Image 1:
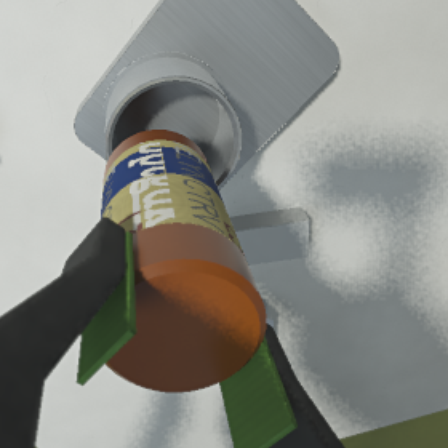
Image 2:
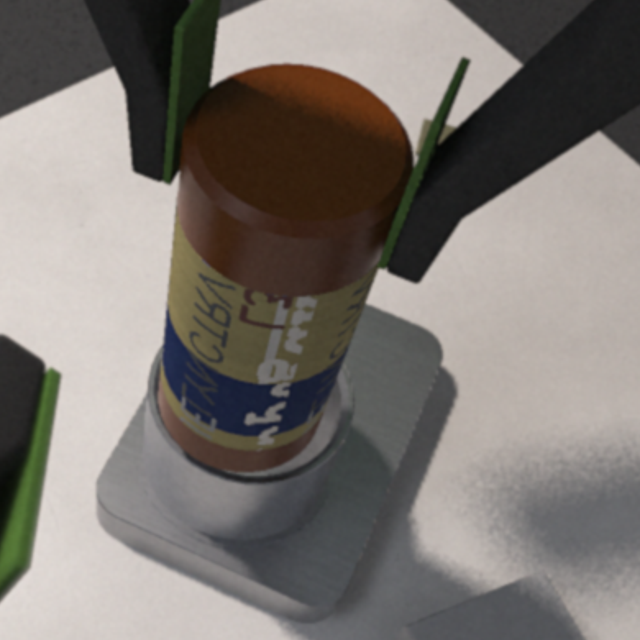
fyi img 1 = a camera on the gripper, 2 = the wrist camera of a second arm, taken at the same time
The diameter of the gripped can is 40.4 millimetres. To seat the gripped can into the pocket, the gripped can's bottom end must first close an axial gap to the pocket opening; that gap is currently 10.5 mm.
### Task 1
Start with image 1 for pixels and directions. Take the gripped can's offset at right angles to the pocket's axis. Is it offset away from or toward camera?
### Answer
Away
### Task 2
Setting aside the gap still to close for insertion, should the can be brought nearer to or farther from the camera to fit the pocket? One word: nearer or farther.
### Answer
nearer
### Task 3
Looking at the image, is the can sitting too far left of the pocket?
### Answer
Yes
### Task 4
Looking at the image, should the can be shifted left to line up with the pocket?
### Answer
No
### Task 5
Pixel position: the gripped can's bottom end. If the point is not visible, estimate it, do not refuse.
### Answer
(156, 178)
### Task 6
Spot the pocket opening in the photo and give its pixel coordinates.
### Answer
(173, 147)
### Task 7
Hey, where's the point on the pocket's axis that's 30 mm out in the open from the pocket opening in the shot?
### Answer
(181, 178)
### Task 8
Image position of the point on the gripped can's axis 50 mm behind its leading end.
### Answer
(167, 247)
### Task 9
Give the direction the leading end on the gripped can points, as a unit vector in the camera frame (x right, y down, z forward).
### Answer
[-0.04, -0.52, 0.86]
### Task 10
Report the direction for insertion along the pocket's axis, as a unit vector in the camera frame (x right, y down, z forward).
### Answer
[-0.04, -0.52, 0.86]
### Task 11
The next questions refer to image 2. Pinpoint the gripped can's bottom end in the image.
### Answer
(239, 403)
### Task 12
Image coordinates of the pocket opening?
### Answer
(251, 391)
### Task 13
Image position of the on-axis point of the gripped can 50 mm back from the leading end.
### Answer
(268, 278)
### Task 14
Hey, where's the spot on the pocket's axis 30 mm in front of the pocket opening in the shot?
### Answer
(268, 324)
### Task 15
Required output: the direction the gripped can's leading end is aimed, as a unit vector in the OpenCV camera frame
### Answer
[-0.08, 0.46, 0.88]
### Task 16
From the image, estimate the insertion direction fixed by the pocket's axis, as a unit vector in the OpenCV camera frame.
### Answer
[-0.08, 0.46, 0.88]
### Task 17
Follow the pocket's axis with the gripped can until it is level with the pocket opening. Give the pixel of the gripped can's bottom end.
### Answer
(234, 424)
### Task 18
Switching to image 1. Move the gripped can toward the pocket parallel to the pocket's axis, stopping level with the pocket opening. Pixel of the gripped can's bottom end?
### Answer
(154, 168)
